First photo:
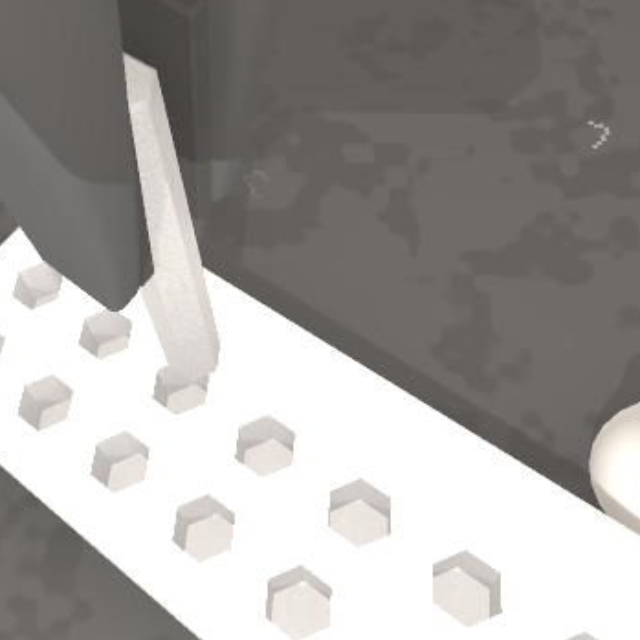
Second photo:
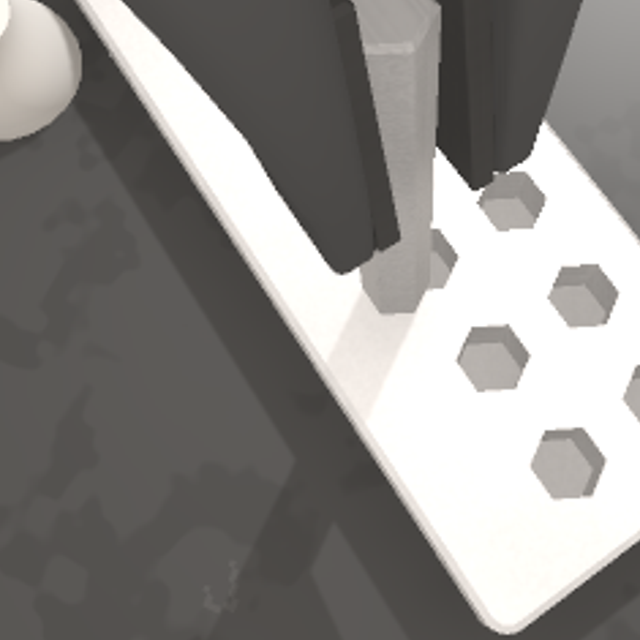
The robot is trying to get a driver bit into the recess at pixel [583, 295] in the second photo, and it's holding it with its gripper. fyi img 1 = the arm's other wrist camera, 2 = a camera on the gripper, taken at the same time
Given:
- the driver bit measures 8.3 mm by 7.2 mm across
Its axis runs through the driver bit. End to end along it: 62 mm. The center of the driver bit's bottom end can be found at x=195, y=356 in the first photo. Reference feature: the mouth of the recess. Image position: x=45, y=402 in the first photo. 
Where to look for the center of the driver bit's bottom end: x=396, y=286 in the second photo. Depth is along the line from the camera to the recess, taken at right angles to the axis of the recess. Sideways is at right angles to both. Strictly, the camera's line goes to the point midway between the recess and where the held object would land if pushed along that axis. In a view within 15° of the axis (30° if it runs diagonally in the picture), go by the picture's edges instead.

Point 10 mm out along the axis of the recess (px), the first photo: x=25, y=375
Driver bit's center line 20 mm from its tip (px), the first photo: x=176, y=297
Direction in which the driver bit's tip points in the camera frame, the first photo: [0.15, 0.50, 0.85]
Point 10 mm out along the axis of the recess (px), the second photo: x=597, y=272
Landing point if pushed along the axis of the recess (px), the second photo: x=396, y=287
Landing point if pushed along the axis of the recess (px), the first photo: x=195, y=357

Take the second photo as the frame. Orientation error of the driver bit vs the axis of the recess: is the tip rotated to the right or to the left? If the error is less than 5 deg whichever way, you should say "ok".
ok

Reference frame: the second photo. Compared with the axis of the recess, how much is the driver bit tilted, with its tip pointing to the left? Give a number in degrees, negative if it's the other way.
-1

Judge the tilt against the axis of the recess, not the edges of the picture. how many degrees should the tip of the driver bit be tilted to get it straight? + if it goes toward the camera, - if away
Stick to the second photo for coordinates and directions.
-3°

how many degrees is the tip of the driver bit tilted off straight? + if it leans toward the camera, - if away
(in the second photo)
+3°

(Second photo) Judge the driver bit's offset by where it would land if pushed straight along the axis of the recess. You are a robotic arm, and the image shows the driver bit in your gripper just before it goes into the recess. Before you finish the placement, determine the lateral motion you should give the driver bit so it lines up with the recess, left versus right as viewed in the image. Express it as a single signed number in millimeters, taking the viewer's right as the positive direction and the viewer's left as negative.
+22.5 mm

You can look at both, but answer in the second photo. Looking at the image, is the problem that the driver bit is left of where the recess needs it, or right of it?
It's left of it.
